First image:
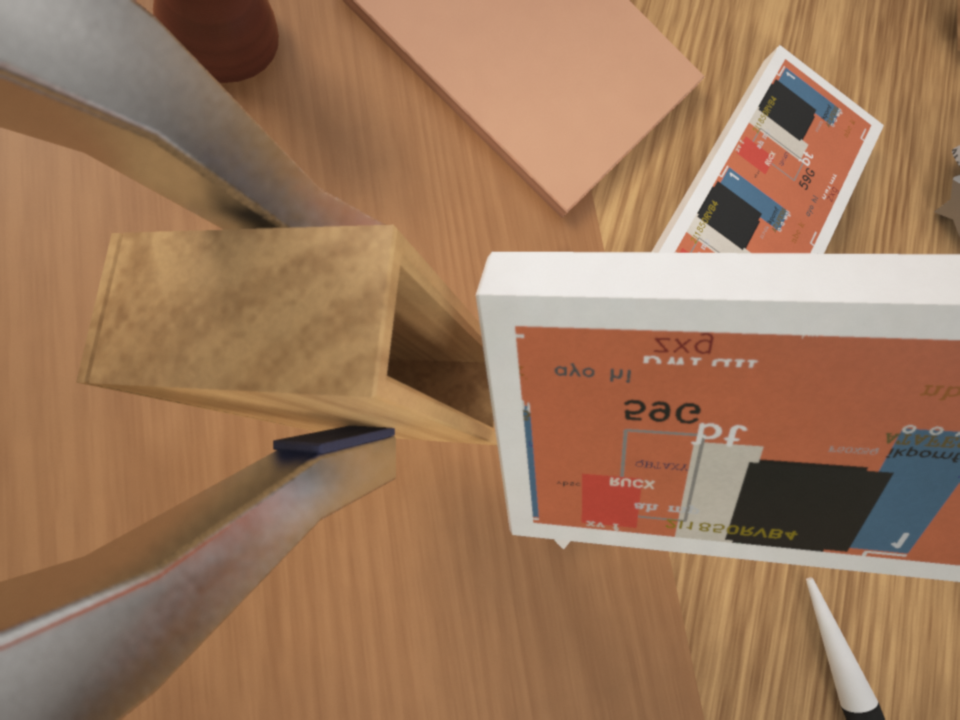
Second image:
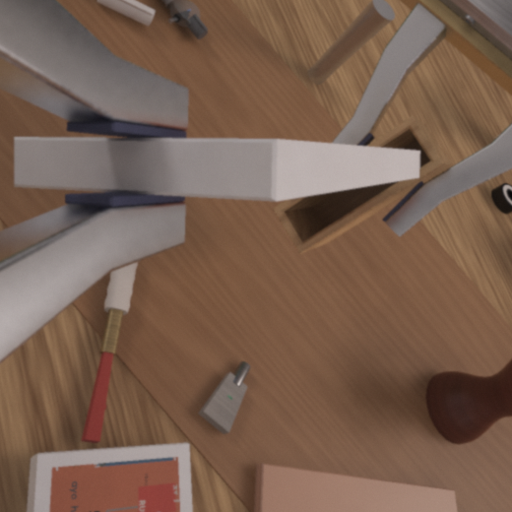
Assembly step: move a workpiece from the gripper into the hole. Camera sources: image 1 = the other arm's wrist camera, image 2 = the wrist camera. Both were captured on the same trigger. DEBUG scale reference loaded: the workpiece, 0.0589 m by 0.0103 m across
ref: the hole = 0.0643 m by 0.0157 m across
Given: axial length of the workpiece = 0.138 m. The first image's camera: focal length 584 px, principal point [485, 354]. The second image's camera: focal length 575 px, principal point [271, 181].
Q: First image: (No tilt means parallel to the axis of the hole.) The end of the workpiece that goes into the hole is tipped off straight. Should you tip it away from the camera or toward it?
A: away
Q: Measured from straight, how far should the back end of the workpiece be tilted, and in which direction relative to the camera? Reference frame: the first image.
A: 3°, toward the camera
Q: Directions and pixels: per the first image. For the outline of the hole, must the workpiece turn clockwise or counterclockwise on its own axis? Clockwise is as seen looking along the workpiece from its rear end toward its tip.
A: counterclockwise
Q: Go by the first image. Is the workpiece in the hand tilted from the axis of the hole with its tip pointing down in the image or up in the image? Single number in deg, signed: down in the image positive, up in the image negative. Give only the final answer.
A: -1
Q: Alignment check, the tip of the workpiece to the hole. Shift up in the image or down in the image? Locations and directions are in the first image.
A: up
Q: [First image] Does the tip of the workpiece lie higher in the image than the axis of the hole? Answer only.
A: no
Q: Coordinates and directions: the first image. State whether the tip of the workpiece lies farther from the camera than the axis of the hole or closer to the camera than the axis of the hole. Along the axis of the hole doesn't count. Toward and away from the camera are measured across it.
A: closer
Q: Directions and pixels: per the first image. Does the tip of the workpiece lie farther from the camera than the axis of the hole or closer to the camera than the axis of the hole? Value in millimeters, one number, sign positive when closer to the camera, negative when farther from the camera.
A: 6.1
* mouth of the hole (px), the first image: [462, 366]
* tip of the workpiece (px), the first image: [500, 415]
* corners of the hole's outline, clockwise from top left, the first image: [403, 261], [502, 363], [497, 428], [389, 374]
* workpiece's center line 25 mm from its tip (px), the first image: [651, 425]
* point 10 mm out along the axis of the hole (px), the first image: [515, 368]
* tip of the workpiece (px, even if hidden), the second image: [345, 162]
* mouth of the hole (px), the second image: [353, 187]
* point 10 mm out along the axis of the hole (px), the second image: [347, 187]
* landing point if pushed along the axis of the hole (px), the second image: [351, 162]
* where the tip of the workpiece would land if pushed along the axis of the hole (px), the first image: [450, 412]
